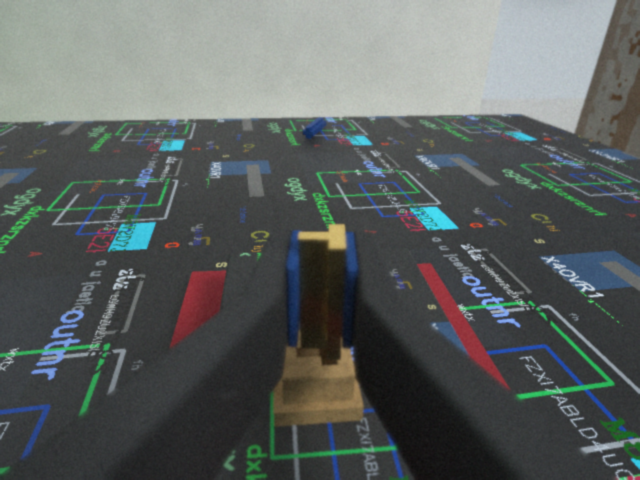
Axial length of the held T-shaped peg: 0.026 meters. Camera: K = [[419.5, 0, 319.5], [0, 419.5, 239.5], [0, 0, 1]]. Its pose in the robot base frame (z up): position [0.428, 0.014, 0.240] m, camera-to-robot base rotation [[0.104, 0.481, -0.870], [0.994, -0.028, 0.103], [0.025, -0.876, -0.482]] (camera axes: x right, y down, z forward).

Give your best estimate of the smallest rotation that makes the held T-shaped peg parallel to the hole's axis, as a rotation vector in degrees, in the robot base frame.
[-1, -3, 0]
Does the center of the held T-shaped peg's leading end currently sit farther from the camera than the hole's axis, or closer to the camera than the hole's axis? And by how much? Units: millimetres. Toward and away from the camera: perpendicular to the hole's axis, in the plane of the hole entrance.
closer, 5.1 mm
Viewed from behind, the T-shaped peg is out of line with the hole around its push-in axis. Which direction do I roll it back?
Counterclockwise
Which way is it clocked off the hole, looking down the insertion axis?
Clockwise
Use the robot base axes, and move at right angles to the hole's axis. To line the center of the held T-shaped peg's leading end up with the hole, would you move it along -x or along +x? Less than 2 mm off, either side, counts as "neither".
-x
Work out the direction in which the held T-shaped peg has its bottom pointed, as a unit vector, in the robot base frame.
[-0.05, 0.02, -1.00]
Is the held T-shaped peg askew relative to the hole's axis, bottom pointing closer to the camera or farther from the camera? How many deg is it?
farther, 2.8 deg
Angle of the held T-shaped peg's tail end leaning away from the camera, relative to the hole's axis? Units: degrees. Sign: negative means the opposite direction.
-2.8
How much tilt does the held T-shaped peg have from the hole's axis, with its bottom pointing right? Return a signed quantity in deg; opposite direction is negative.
0.9
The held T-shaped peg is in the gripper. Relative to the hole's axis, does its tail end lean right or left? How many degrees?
left, 0.9 deg
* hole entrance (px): (315, 351)
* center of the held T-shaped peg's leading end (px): (320, 344)
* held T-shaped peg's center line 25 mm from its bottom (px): (321, 240)
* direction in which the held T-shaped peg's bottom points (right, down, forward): [-0.01, 0.85, 0.52]
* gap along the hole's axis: 6.7 mm
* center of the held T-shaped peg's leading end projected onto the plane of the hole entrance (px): (319, 368)
